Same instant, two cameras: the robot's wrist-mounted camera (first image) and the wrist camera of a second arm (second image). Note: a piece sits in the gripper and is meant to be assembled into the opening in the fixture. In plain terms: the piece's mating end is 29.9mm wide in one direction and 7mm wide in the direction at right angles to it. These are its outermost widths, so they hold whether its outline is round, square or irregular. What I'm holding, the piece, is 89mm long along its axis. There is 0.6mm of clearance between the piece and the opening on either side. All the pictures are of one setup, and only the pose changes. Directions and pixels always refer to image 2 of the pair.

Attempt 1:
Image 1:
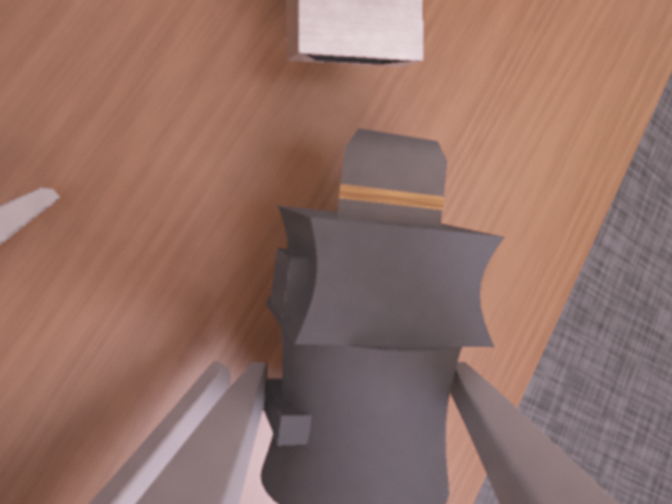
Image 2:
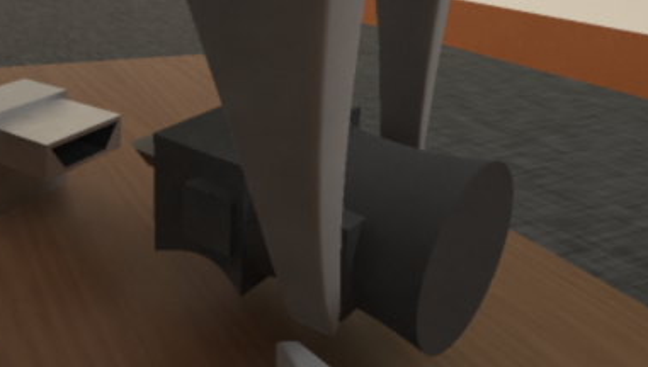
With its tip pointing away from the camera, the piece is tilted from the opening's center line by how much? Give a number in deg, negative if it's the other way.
8

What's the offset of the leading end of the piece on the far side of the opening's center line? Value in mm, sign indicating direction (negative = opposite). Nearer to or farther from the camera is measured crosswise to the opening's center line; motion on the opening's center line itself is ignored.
6.1

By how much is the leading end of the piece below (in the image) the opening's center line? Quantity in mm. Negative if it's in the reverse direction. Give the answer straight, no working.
-8.4

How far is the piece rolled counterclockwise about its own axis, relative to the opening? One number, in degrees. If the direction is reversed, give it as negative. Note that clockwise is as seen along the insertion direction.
3

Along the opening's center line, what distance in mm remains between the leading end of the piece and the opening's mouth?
20.6 mm

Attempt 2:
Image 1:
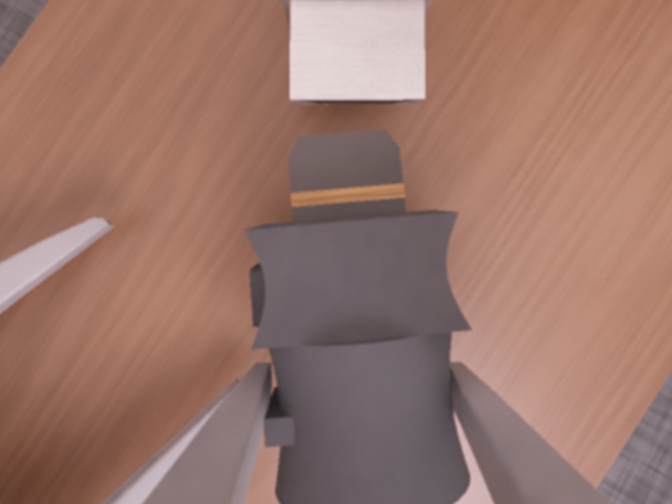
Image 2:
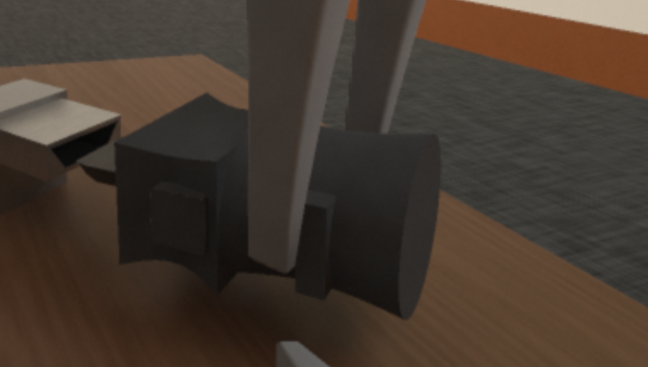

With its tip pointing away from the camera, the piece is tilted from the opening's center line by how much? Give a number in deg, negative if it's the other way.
-2

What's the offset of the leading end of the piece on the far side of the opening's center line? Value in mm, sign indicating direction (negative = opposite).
-3.7

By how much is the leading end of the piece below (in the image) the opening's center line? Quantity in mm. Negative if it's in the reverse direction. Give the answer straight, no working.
1.8

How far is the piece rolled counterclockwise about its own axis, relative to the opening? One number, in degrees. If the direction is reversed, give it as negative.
0

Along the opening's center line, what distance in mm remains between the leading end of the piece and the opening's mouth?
9.1 mm
